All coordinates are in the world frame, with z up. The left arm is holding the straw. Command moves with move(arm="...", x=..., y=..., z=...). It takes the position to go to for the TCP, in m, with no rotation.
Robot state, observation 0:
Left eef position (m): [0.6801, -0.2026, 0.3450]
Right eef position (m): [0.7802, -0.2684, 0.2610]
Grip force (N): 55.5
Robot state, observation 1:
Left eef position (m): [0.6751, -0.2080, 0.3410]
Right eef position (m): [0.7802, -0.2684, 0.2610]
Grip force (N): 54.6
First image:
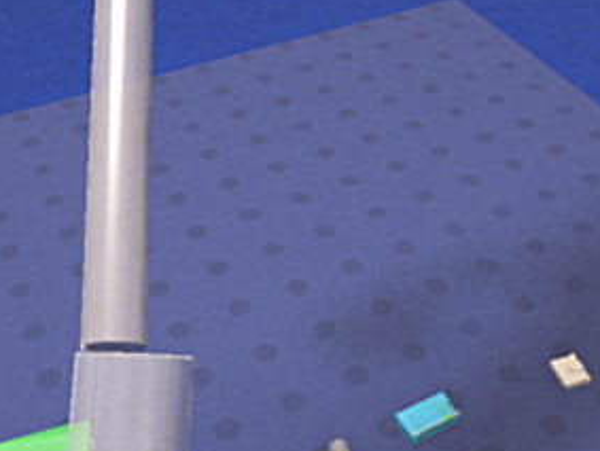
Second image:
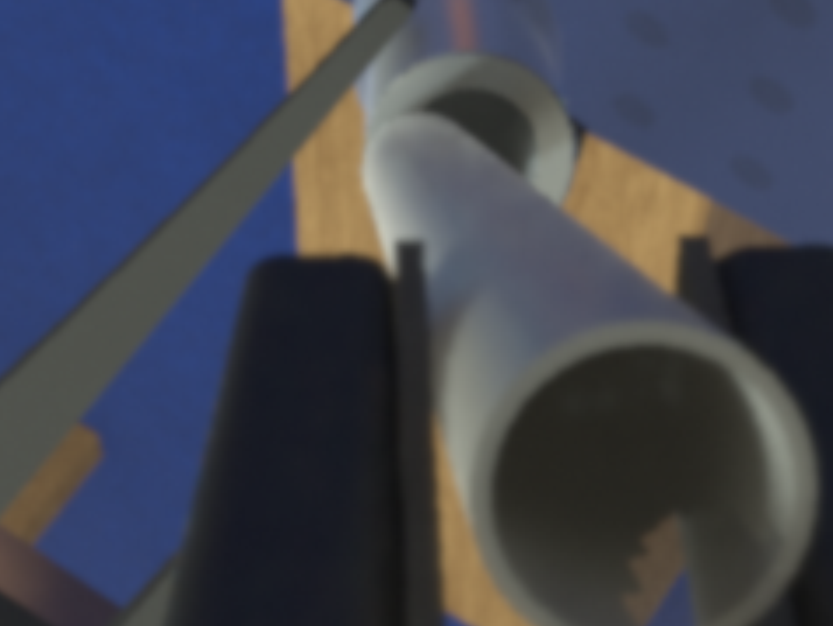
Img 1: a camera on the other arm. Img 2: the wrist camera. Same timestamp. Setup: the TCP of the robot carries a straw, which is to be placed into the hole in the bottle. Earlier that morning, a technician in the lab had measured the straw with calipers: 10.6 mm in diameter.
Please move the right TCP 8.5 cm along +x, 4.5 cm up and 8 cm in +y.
move(arm="right", x=0.8652, y=-0.1884, z=0.3060)
